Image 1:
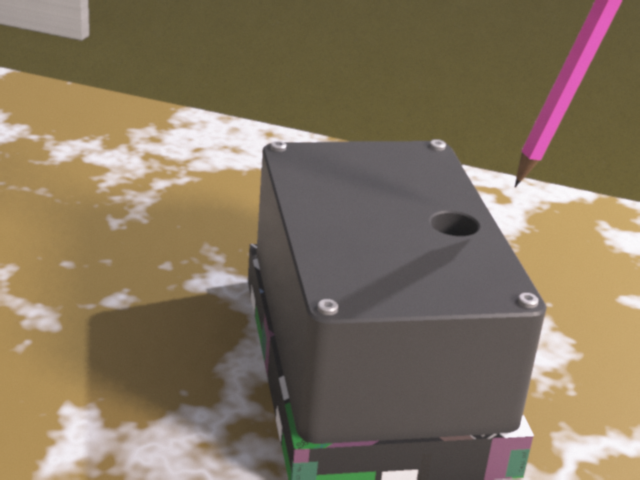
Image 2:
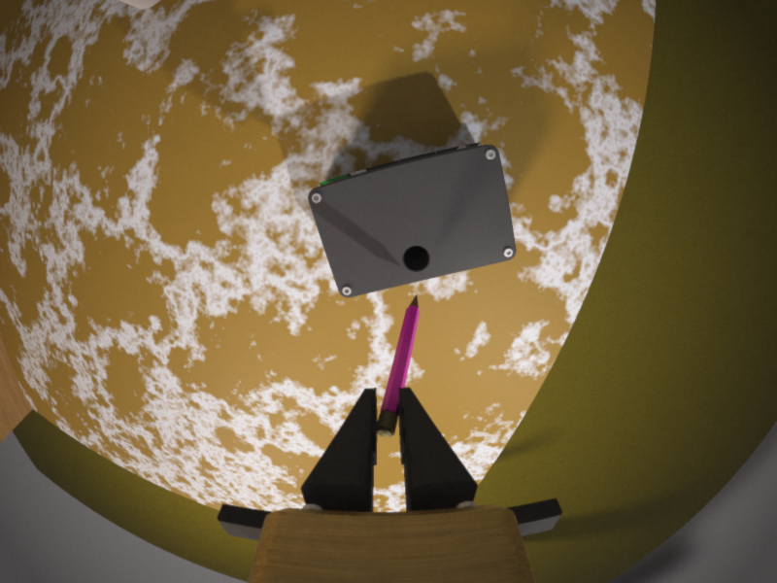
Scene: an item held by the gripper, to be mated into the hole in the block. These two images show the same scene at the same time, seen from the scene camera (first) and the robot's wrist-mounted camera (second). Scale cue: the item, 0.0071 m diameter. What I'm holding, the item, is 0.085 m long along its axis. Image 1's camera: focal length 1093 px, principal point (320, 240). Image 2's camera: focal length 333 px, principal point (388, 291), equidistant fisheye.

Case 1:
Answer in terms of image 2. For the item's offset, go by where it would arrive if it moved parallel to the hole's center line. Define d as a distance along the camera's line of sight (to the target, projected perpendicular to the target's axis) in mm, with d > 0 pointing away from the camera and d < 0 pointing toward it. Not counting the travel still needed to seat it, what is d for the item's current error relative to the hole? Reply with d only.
15.9
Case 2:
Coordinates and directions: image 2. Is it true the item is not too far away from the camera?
No
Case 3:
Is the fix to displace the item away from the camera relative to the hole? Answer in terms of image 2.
No
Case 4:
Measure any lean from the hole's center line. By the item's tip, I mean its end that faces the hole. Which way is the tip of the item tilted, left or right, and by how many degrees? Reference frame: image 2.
Right, 11 degrees
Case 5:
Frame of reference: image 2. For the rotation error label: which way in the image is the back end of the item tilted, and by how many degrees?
Left, 11°
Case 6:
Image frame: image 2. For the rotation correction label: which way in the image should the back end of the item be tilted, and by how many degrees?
Right, 11°
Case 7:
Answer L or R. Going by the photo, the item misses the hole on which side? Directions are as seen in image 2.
L
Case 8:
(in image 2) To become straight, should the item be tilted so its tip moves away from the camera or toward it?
It should be tilted so its tip moves away from the camera.
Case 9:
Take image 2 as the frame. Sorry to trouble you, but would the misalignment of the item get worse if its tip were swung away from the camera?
No
